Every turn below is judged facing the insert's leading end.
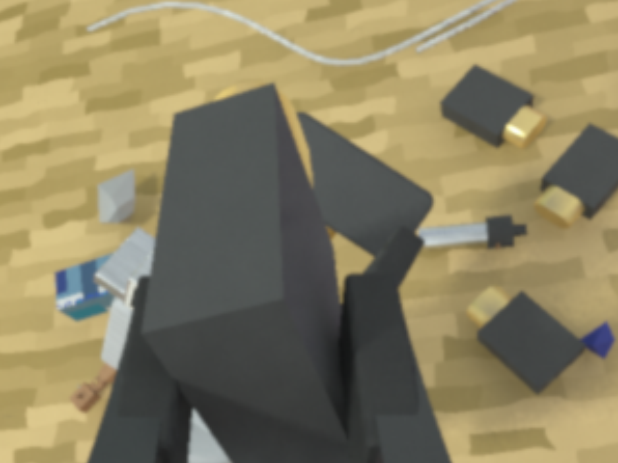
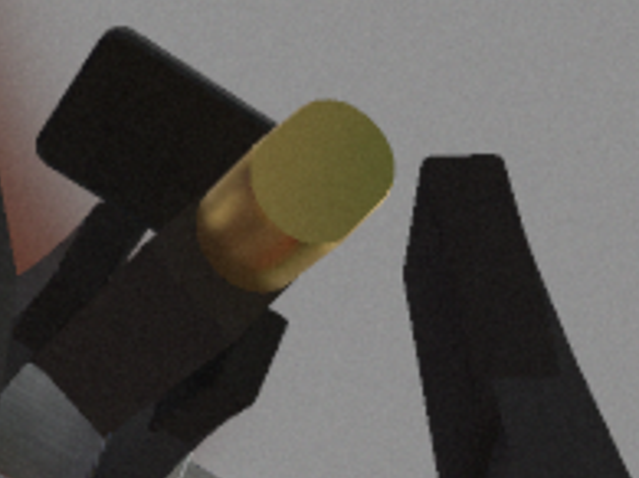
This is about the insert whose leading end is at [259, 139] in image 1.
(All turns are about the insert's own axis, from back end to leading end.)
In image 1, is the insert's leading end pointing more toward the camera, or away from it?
Away

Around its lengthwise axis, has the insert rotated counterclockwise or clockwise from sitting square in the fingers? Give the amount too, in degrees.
Clockwise, 18°

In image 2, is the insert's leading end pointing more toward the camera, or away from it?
Toward
